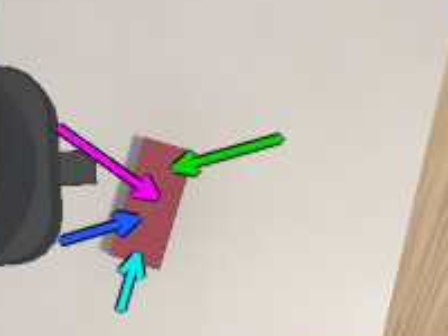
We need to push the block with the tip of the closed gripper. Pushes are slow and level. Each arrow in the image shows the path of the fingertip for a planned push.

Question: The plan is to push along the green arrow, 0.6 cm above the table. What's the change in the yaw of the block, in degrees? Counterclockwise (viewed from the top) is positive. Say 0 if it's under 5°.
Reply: 27
